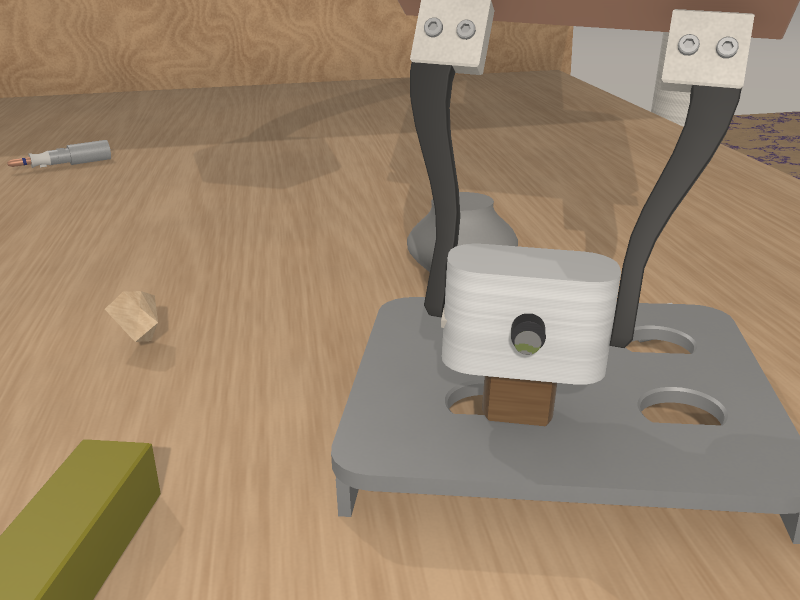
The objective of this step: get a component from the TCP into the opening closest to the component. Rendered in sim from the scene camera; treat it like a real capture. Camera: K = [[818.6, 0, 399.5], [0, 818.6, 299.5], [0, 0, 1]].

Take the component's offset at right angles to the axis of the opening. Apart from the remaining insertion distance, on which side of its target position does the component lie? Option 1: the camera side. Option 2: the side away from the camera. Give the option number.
1

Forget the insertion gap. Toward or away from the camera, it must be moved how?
Away from the camera

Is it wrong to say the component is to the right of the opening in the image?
No

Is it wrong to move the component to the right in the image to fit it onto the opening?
Yes

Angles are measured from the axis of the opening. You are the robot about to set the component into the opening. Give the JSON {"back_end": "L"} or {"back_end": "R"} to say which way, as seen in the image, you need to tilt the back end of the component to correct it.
{"back_end": "L"}
